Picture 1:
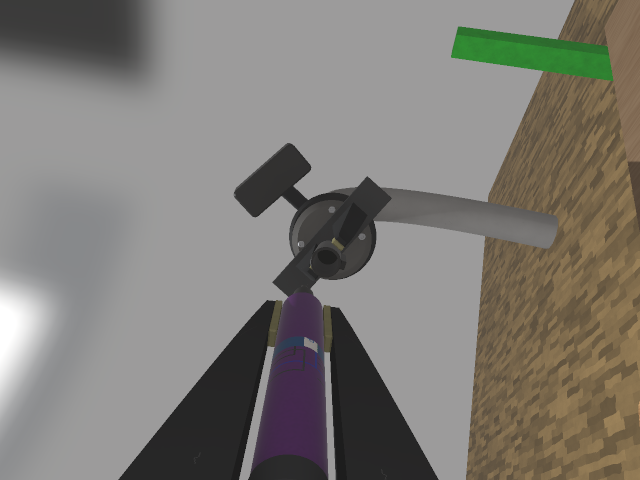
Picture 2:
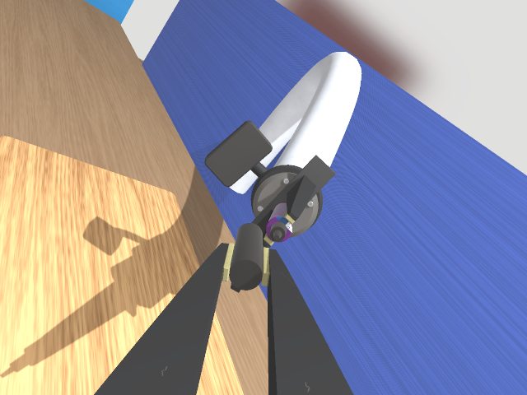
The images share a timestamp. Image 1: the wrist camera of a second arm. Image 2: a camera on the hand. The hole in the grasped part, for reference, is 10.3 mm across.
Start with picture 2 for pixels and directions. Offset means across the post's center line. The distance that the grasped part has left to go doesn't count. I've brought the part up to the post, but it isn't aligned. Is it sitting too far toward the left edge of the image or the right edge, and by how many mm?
The left edge, 13 mm

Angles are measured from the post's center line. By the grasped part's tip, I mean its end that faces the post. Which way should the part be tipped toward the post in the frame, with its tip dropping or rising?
dropping

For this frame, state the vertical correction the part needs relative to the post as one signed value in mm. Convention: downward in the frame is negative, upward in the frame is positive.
-2 mm

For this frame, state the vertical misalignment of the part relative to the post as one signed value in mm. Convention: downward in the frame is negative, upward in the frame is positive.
+2 mm

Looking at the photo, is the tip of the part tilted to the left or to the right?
To the left.
